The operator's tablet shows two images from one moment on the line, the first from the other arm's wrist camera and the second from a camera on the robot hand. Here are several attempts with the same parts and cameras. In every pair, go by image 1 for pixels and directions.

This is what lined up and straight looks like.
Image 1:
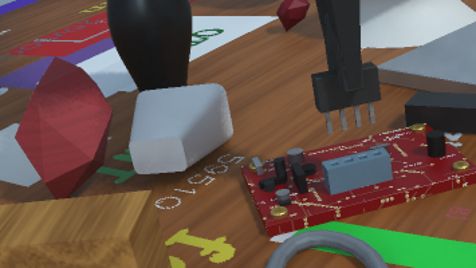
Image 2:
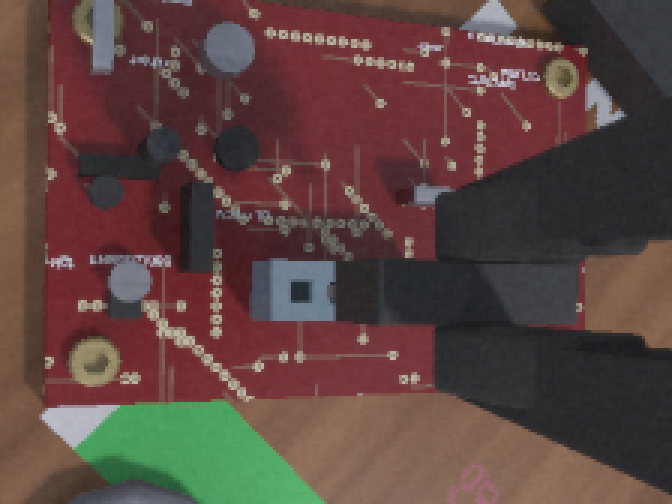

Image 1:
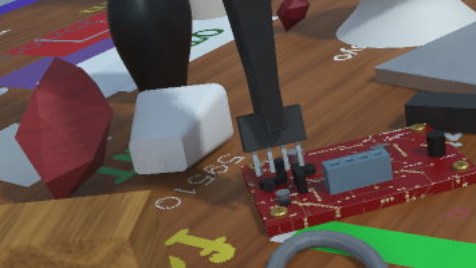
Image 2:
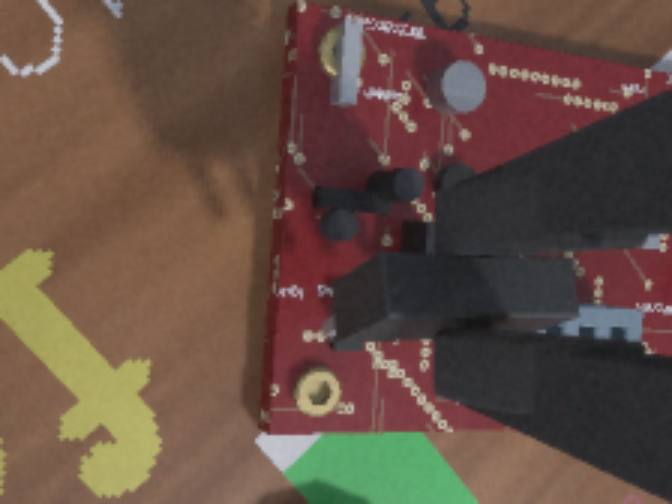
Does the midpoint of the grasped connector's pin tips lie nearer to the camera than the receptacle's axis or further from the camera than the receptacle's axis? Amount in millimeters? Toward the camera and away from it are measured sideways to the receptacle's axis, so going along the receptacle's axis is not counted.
Nearer, 4.9 mm

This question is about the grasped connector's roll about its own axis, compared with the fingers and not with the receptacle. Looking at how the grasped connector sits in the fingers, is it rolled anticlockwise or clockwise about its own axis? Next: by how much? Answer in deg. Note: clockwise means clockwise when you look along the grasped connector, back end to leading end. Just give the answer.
0 degrees

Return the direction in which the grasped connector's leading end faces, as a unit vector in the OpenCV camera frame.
[0.19, 0.98, 0.09]

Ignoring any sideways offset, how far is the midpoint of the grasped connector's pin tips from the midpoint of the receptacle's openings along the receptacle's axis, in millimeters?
2.0 mm

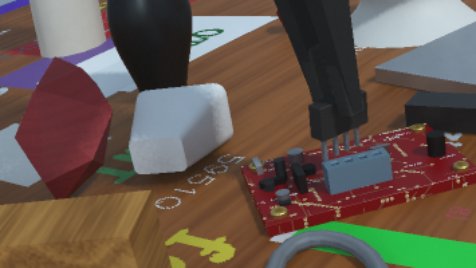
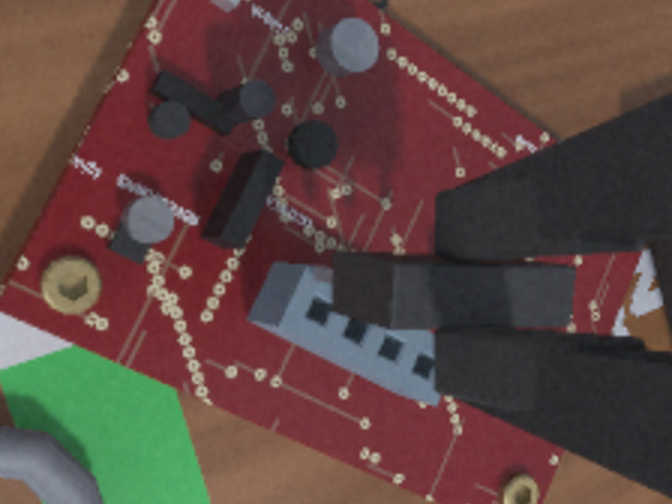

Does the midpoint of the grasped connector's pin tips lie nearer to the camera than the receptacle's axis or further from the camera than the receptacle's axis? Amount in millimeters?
Further, 5.8 mm

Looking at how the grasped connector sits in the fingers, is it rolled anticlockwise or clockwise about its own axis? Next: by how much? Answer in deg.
0 degrees

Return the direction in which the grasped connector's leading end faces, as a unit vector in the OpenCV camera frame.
[0.02, 0.92, 0.40]

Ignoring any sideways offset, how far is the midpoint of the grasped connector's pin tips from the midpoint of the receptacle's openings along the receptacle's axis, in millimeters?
0.4 mm
